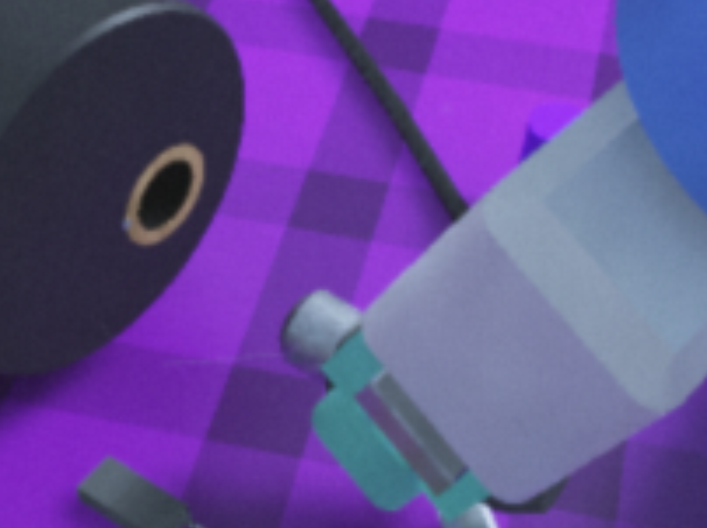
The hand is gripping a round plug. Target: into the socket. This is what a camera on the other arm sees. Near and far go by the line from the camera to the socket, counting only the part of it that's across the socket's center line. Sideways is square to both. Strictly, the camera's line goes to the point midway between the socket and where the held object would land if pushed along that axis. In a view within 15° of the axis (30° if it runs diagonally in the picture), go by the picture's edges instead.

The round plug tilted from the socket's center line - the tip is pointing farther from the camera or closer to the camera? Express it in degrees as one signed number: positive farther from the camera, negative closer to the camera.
-6
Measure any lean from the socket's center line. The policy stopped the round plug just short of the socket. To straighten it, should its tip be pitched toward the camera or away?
Its tip should be pitched away from the camera.
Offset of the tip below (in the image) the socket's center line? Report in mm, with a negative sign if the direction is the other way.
6.9
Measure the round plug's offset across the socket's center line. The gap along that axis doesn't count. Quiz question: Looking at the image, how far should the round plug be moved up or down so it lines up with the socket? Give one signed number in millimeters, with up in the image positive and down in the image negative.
+6.9 mm
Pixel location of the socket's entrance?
(165, 194)
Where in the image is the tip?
(295, 320)
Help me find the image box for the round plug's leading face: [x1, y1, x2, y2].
[278, 295, 312, 346]
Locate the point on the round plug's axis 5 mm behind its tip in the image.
(318, 334)
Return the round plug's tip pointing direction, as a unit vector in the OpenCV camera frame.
[-0.83, -0.39, 0.41]
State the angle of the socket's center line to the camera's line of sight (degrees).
57
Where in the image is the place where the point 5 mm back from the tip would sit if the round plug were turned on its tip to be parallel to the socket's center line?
(316, 334)
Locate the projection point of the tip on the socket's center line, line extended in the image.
(310, 284)
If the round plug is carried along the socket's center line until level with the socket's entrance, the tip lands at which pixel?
(152, 229)
